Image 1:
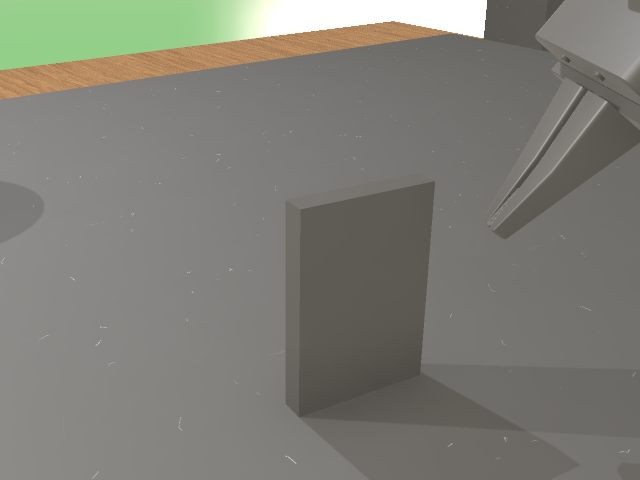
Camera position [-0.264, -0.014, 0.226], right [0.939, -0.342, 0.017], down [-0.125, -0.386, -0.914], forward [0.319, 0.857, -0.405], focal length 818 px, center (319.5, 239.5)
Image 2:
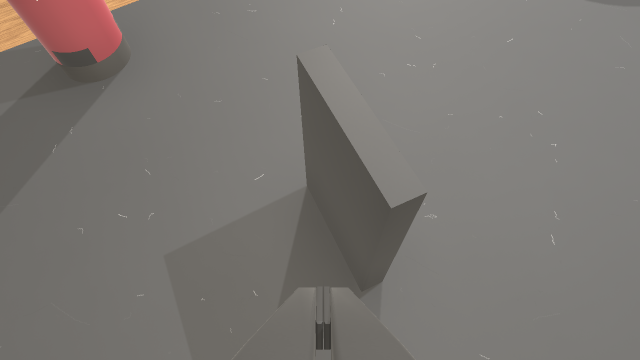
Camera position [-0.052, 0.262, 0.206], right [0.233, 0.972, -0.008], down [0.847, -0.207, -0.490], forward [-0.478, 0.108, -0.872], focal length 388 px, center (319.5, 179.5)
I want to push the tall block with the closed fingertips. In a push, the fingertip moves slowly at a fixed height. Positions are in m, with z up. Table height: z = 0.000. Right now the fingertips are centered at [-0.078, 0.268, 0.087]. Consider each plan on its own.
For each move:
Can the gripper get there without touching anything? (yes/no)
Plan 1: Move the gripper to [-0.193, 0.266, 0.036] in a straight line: no
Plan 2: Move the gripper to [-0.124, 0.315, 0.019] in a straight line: no
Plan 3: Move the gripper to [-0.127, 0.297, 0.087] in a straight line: no
